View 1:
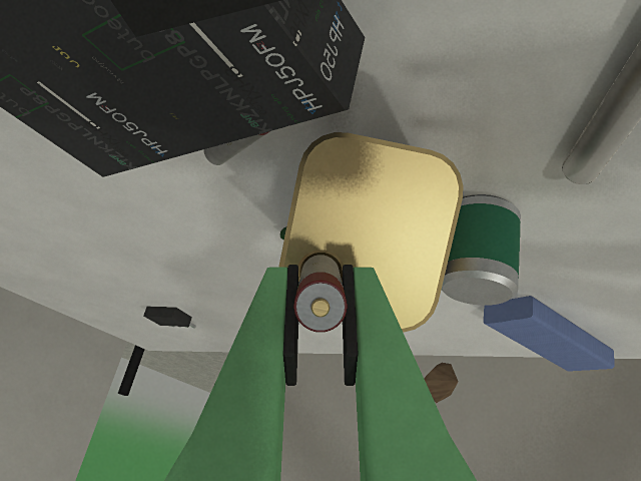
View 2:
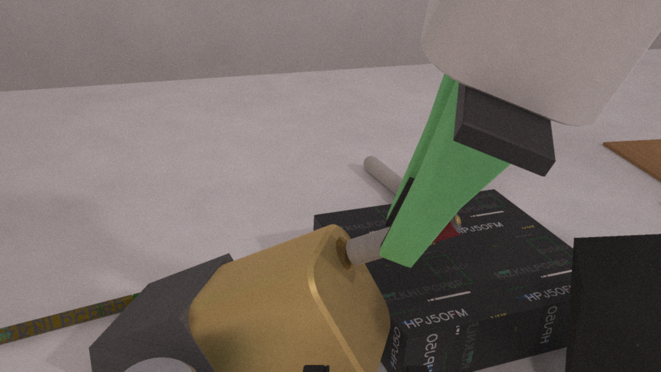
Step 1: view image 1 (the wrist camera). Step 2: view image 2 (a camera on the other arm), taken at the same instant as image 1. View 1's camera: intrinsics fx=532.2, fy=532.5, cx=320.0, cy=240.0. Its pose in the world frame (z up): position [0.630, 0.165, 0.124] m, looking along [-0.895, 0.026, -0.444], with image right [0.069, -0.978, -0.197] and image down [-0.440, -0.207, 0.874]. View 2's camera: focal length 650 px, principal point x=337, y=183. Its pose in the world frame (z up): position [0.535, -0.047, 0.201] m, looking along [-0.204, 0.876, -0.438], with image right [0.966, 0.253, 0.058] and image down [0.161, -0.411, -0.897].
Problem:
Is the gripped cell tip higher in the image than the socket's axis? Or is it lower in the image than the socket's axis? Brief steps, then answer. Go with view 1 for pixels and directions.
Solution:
Tip at x=320, y=273, socket at x=320, y=274
Gap along the axis ≈ 2.8 mm
Pushed straight in, it lands at x=320, y=271
Its miss has a component of 2.5 px up in the image
Scale that way ≈ 3.48 px/mm
Offset = 2.5 / 3.48 = 0.7 mm
Answer: higher
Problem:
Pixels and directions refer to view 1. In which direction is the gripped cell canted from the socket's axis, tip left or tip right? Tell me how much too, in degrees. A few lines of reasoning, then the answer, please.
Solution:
Tip at x=320, y=273
30 mm back along its center line: x=320, y=293
If it were straight, that would be at x=314, y=293
The difference has a component of 6.2 px right
At about 4.46 px/mm, that's 6.2 / 4.46 = 1.4 mm
Its tail end leans asin(1.4 / 30) = 3° that way, so its tip points left
Answer: left, 3°
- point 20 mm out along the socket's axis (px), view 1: x=317, y=286
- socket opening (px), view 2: x=345, y=253
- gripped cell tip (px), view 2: x=352, y=252
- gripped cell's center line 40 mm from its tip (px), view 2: x=445, y=223
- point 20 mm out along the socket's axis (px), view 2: x=390, y=238
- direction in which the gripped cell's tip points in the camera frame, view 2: [-0.84, 0.31, 0.44]
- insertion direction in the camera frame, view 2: [-0.85, 0.34, 0.40]
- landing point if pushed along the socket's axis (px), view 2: x=346, y=255
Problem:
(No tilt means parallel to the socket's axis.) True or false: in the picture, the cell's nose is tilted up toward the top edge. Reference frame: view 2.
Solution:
True
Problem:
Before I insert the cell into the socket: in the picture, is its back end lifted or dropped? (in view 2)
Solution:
Dropped
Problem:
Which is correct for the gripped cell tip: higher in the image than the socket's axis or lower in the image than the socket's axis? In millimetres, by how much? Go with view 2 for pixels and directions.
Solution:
lower, 0.6 mm
